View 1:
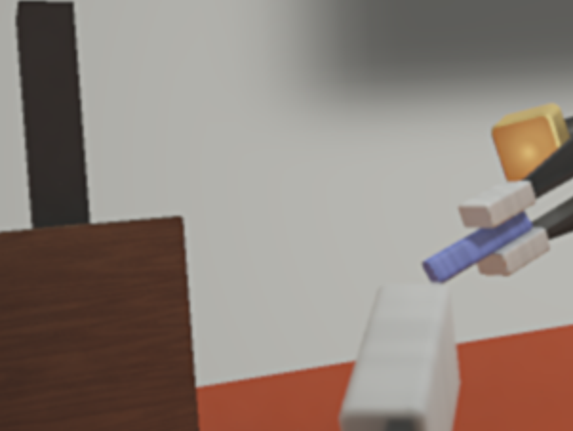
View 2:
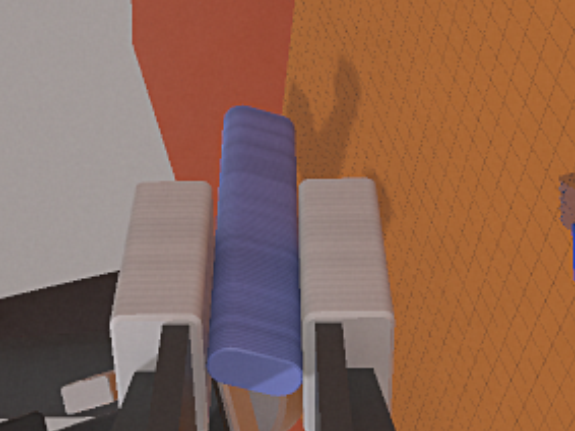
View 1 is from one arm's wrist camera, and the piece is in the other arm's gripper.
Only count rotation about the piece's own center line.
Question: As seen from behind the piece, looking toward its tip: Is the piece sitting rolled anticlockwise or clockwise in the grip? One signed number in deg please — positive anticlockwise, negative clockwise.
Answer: -19
